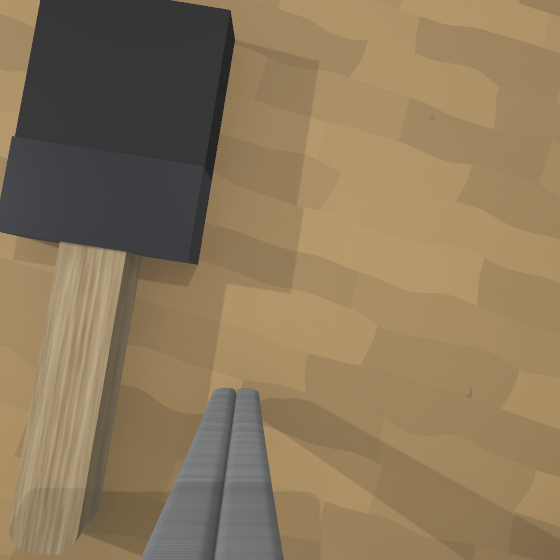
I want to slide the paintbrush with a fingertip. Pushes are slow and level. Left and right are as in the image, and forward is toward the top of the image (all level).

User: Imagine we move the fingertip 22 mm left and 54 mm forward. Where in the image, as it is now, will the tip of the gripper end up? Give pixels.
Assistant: (161, 207)

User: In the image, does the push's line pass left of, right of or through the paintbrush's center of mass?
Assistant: Right of it

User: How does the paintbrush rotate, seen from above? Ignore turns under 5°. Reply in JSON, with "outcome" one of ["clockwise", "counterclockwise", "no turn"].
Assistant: {"outcome": "counterclockwise"}
